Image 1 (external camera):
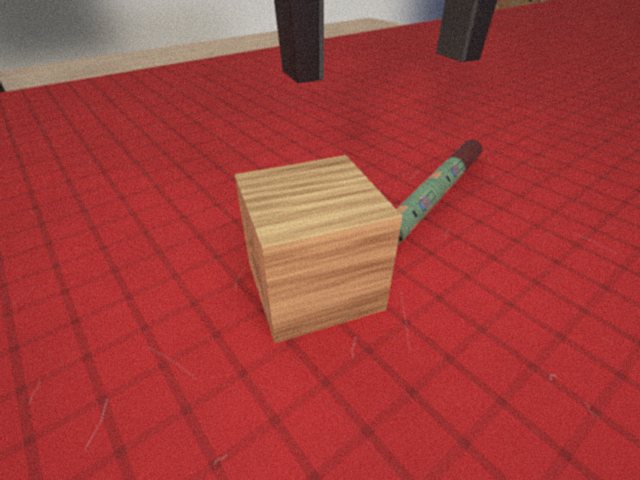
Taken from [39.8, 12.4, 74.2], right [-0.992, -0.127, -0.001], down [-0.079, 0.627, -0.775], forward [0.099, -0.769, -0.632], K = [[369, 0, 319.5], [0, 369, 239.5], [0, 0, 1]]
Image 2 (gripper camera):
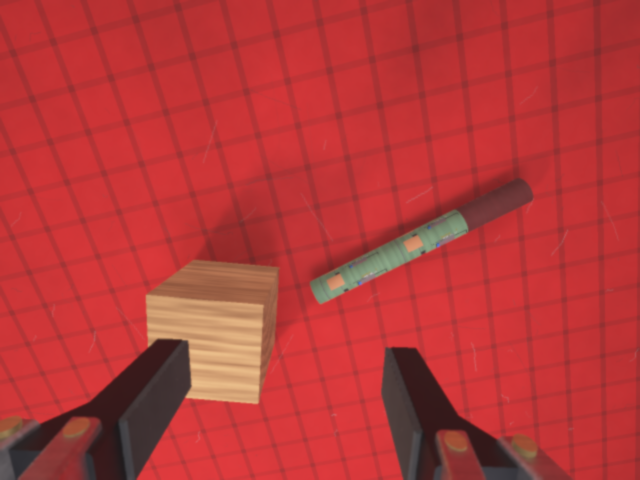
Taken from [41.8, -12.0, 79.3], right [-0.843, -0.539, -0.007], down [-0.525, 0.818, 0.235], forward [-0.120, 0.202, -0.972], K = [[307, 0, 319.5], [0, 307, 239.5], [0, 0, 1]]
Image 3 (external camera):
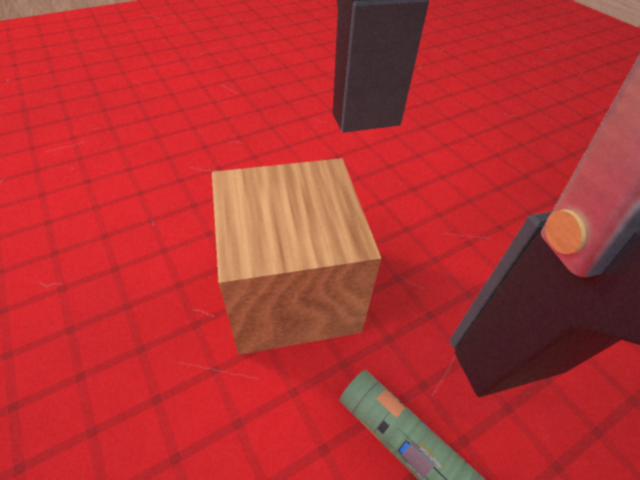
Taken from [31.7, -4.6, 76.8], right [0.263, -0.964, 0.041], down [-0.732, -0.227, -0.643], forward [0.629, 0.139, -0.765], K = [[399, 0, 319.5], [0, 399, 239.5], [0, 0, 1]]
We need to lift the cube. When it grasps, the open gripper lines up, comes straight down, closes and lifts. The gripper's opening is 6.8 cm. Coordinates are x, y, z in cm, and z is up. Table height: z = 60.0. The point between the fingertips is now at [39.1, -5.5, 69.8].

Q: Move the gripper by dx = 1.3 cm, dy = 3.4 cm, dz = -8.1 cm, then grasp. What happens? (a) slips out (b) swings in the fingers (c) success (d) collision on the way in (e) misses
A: d

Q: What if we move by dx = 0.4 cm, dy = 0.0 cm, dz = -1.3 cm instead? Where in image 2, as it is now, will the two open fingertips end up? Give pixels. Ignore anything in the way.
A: [196, 337] and [368, 343]

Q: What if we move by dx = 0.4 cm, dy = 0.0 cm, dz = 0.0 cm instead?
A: [179, 357] and [372, 364]
